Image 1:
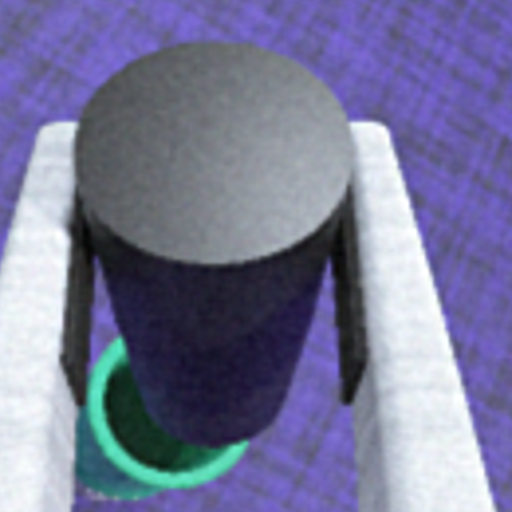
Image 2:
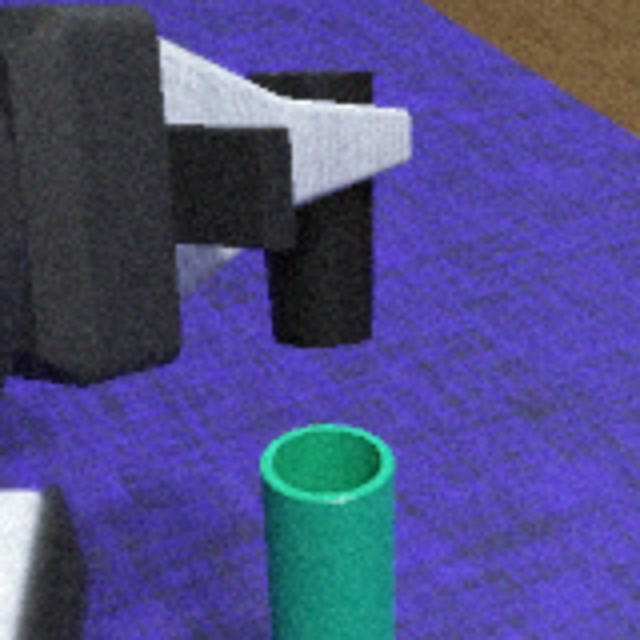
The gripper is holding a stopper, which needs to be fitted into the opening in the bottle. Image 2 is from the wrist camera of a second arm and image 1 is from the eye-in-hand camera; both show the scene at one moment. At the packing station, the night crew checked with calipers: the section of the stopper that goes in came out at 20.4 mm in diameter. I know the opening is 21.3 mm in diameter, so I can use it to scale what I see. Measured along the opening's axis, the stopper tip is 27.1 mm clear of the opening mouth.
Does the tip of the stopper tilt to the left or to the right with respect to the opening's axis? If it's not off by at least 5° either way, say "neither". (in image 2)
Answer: neither

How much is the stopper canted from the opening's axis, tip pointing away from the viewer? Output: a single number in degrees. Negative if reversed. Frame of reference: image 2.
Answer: -19

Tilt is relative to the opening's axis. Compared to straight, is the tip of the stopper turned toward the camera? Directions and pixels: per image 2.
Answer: Yes
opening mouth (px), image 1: x=174, y=402
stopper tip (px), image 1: x=214, y=378
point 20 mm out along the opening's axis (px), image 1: x=201, y=385
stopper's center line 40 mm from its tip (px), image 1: x=213, y=184
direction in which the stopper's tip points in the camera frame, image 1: [-0.01, 0.60, 0.80]
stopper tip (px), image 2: x=323, y=337
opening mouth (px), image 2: x=327, y=461
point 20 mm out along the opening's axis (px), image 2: x=324, y=371
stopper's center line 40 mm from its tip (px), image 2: x=312, y=106
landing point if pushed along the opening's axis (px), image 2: x=327, y=461
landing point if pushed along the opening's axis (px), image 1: x=174, y=402

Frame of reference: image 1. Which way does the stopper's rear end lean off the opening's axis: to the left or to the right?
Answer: left

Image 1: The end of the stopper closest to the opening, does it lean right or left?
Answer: It leans right.
